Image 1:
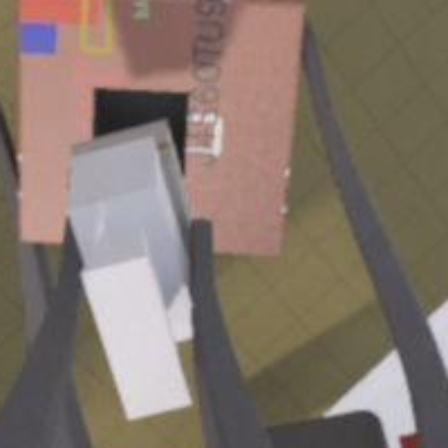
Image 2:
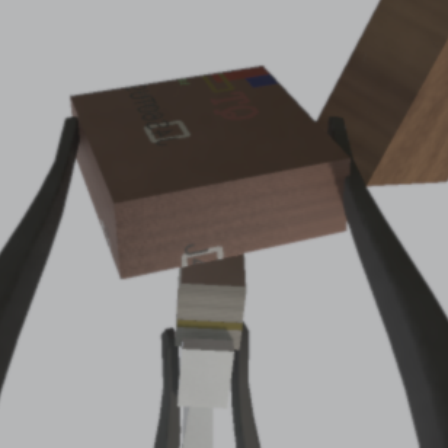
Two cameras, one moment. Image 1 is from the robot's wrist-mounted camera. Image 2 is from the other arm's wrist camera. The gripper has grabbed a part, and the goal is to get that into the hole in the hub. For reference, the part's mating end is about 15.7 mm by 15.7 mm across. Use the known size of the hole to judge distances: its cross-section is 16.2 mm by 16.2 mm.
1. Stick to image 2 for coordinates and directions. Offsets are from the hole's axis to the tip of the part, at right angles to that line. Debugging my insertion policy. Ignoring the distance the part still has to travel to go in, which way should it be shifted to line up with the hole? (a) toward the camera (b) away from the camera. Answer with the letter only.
a
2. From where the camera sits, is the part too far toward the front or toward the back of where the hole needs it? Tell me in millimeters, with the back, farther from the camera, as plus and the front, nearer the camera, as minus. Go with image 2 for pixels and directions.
+2.6 mm
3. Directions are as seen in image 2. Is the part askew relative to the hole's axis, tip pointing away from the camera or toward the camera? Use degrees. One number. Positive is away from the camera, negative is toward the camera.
-4.1
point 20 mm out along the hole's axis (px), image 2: [215, 267]
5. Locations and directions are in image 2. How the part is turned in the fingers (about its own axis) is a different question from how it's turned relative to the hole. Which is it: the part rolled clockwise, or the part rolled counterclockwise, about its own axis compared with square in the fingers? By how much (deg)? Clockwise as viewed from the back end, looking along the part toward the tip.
counterclockwise, 17.6 degrees
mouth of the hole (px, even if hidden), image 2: [213, 195]
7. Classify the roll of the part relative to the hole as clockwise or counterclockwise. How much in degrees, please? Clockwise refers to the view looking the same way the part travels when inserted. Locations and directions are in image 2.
counterclockwise, 17.5 degrees
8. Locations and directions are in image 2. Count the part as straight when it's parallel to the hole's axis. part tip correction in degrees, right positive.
-5.6
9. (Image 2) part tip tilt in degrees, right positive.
5.6
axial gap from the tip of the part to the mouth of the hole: 21.0 mm
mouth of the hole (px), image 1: [139, 133]
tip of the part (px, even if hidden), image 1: [131, 174]
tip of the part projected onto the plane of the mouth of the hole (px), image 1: [139, 119]
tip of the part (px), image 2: [213, 263]
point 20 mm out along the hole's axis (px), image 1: [132, 186]
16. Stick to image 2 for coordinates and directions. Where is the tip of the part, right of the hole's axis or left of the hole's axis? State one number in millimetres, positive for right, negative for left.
-0.6
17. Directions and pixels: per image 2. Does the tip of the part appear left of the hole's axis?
yes
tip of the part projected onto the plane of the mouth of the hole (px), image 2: [210, 189]
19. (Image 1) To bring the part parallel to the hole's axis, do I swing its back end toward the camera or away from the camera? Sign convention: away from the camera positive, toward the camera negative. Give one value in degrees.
5.9
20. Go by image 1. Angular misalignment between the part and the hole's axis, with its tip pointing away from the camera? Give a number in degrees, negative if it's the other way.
5.9
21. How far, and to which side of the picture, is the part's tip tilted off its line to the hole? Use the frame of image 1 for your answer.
3.7° to the left
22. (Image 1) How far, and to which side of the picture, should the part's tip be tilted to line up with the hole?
3.7° to the right
